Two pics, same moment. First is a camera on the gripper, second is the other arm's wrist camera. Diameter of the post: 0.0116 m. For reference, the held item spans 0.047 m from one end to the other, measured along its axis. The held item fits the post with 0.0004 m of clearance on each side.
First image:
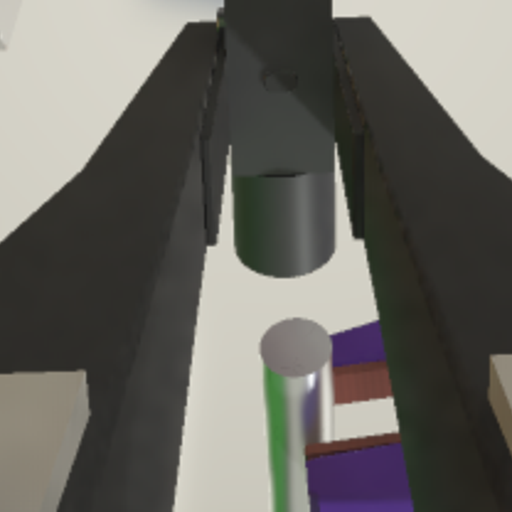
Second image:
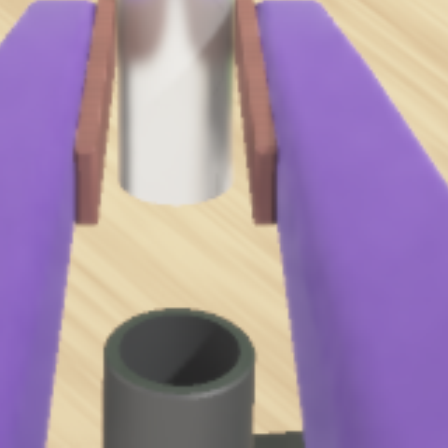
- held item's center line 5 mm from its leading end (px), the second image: (178, 394)
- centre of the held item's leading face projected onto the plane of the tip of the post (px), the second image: (179, 172)
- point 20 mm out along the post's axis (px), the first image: (290, 236)
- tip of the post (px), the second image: (175, 176)
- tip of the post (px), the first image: (295, 346)
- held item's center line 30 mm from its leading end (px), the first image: (279, 59)
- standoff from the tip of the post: 19.1 mm
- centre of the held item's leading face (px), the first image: (285, 244)
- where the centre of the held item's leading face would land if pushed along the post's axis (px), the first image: (290, 348)
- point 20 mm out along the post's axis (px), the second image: (176, 361)
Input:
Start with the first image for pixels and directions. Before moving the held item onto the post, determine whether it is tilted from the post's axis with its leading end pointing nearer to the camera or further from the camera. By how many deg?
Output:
nearer, 1°
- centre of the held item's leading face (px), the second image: (179, 348)
